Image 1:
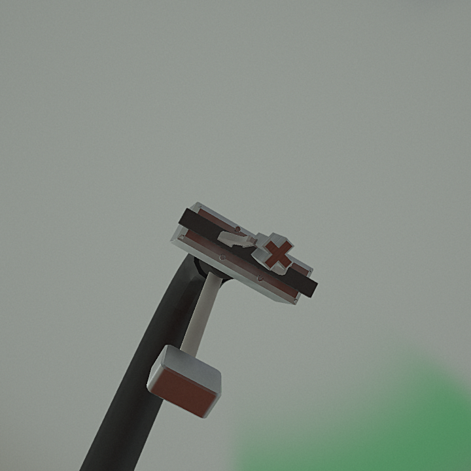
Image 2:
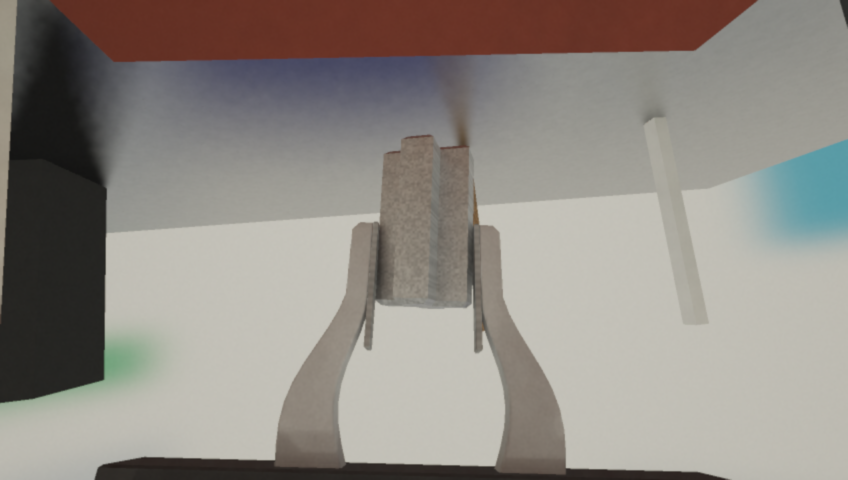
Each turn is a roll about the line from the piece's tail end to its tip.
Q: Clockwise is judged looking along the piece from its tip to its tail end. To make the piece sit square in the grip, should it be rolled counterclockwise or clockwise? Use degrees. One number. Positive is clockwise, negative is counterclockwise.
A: -15
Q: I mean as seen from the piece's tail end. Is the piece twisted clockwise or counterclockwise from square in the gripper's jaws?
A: Counterclockwise
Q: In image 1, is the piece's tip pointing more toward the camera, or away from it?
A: Toward
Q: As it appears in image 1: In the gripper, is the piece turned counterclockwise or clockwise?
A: Clockwise
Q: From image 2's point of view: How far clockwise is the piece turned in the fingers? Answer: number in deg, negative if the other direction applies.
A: -15
